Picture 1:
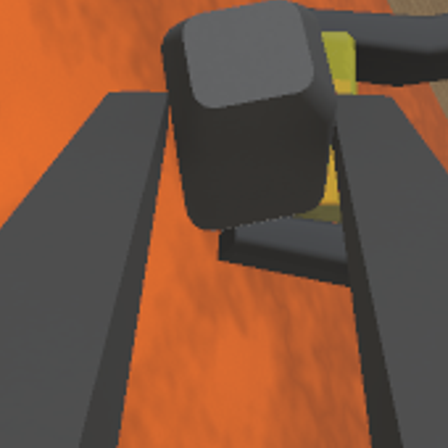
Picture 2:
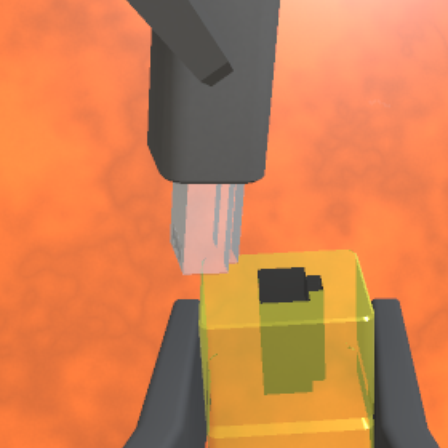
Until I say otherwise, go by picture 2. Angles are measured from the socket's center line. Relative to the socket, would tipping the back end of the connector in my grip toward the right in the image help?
No
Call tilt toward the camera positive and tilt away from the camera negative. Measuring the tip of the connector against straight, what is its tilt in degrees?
-2°
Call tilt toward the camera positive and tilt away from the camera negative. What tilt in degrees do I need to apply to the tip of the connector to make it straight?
+2°
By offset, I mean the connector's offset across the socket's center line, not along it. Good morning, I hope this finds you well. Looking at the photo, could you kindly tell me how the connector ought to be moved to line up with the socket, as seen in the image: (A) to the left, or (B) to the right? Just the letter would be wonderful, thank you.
B
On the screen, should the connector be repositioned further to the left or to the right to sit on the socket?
It should be repositioned further to the right.
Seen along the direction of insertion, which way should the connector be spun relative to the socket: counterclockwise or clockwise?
It should be spun clockwise.
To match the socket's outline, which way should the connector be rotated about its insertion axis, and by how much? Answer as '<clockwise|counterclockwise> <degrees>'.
clockwise 12
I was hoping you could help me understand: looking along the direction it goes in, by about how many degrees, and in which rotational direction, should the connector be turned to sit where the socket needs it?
12° clockwise
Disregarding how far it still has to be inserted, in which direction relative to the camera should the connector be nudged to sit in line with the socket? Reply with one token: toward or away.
toward
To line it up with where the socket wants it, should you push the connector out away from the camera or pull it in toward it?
Pull in
